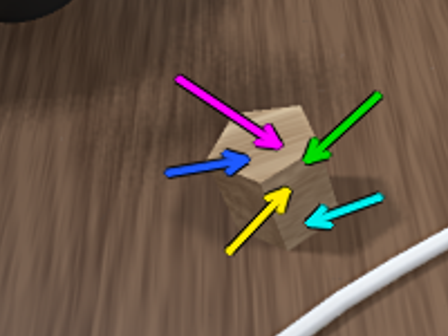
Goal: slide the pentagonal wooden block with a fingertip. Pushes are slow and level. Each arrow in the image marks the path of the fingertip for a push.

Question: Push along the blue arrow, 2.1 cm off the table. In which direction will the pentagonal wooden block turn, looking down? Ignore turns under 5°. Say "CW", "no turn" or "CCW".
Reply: CW
